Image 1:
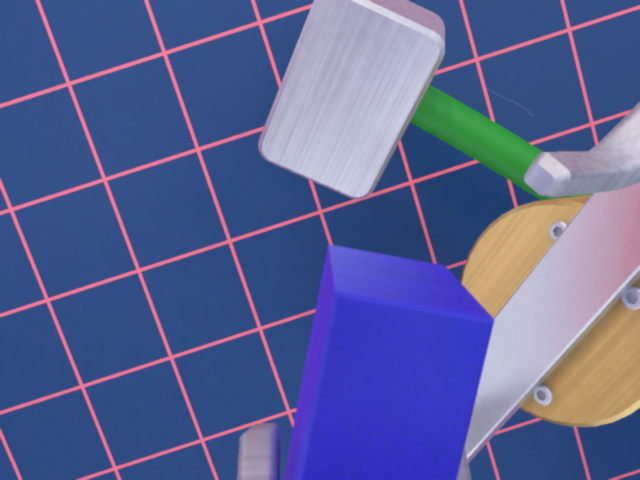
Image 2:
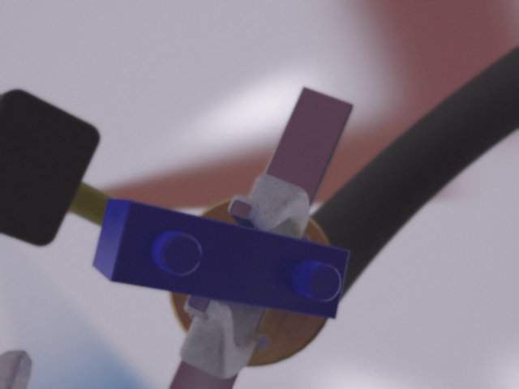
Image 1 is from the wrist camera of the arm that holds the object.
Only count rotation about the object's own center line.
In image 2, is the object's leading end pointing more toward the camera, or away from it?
toward
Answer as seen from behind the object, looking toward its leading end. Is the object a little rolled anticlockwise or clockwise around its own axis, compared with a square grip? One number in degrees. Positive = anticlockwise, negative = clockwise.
-13
